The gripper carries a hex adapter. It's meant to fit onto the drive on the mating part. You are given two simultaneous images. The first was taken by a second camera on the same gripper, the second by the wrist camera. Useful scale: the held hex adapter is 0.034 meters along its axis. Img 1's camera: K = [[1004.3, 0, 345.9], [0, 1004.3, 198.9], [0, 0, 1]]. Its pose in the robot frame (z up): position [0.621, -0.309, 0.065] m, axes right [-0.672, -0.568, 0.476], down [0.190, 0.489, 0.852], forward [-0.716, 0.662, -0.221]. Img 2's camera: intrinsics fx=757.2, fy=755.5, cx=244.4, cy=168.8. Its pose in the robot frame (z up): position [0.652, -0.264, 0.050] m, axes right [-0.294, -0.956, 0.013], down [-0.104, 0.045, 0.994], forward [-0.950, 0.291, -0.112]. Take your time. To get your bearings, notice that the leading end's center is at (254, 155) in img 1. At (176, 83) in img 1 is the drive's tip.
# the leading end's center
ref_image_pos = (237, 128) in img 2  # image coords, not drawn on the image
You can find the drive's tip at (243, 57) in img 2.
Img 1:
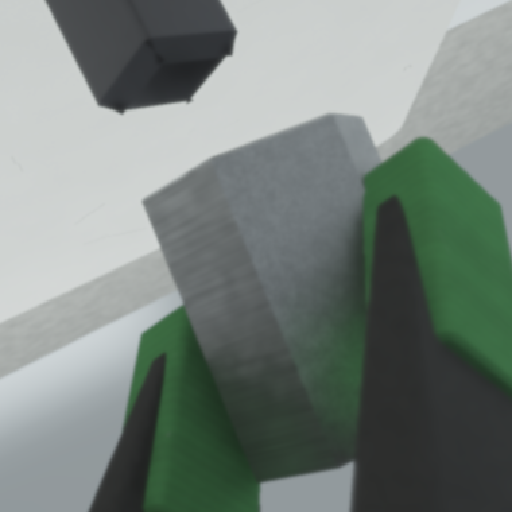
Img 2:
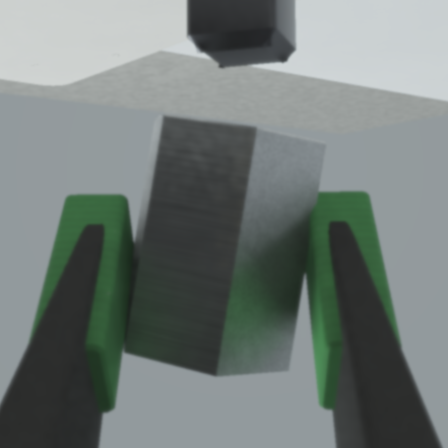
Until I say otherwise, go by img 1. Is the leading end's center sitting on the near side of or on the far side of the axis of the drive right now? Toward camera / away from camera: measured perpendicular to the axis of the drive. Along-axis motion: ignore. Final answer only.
Far side

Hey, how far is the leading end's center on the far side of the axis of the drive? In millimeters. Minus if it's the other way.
+9

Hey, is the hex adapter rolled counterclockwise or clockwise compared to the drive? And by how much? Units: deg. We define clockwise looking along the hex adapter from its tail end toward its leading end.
1 deg counterclockwise

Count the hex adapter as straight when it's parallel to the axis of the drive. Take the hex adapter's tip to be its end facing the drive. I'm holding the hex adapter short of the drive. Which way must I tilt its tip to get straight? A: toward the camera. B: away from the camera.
B

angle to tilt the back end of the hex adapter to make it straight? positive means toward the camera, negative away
+11°
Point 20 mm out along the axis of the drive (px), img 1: (261, 243)
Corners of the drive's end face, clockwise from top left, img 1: (158, 60), (236, 51), (191, 104), (115, 116)
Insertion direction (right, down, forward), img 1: [-0.48, -0.85, 0.22]
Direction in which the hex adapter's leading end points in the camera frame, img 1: [-0.39, -0.92, 0.05]
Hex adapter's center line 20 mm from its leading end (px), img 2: (216, 259)
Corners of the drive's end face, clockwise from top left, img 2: (195, 51), (269, 44), (288, 63), (220, 69)
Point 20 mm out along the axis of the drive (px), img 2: (245, 200)
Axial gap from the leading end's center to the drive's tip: 8 mm
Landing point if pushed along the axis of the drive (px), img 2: (237, 74)
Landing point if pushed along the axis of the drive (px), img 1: (221, 94)

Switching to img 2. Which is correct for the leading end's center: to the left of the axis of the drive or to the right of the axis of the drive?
Left

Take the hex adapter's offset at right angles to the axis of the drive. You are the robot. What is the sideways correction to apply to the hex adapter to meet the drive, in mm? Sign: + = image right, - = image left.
+1 mm
